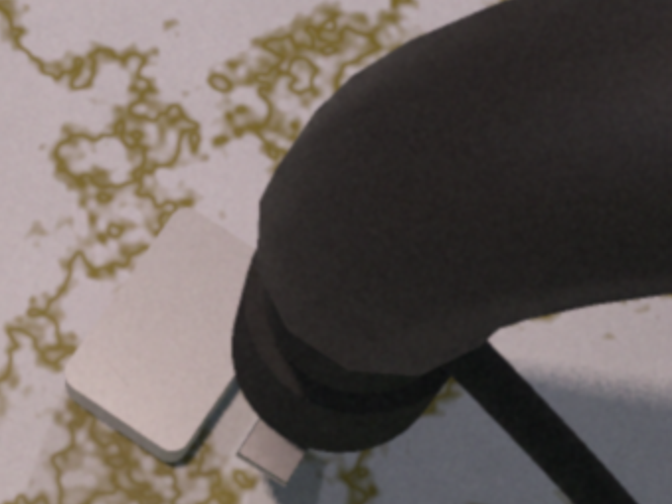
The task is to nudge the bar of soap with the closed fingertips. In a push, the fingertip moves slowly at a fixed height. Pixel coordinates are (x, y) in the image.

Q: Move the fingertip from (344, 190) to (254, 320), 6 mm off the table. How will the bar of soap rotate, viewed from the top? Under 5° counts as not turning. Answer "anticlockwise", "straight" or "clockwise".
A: clockwise
